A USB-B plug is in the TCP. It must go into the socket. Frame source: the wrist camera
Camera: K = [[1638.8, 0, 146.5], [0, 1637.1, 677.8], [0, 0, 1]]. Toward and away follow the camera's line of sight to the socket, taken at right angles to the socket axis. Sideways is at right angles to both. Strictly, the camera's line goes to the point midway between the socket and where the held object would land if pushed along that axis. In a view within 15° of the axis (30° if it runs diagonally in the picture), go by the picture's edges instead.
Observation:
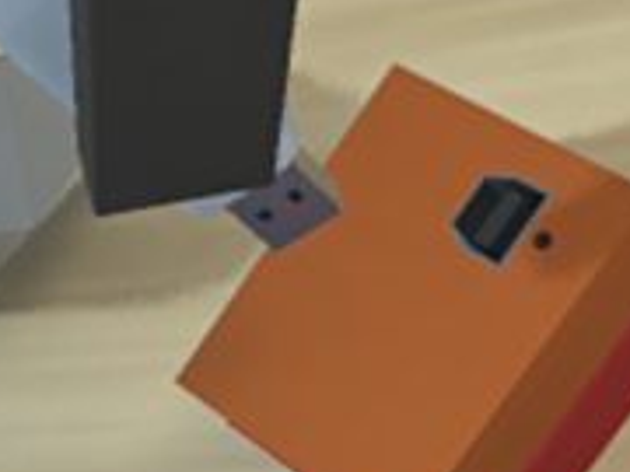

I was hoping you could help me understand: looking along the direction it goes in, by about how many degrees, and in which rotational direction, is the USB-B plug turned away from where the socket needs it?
32.8° clockwise
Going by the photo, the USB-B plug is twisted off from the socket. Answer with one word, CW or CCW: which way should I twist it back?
CCW
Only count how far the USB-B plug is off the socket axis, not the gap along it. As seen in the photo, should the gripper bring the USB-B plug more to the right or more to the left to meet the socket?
It should bring it more to the right.
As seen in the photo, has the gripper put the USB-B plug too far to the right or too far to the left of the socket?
It has put it too far to the left.
